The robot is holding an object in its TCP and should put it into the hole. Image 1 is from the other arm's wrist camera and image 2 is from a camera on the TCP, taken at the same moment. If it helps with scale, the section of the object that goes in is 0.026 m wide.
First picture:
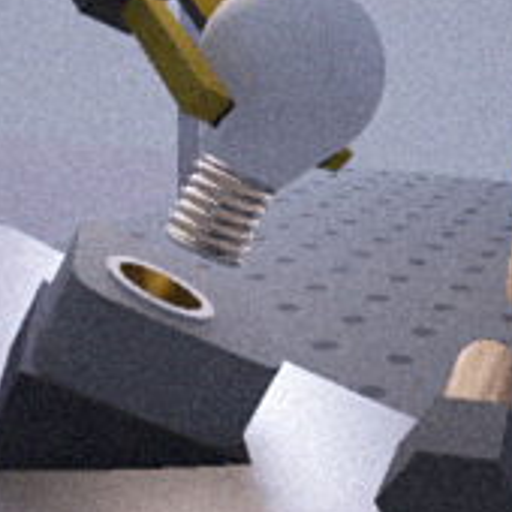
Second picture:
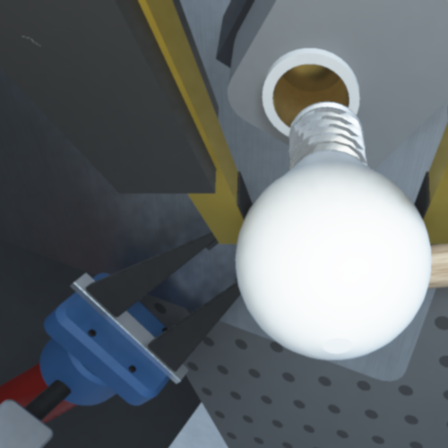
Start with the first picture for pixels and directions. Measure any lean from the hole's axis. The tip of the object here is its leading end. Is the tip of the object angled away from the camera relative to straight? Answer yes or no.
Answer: no

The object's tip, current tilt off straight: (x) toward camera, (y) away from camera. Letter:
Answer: x

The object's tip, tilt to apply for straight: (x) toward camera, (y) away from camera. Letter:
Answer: y

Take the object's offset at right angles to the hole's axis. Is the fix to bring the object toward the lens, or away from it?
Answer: Toward the lens, 2.5 mm.

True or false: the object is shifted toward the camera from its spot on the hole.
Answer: False

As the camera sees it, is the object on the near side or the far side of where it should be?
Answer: the far side

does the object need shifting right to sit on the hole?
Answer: no
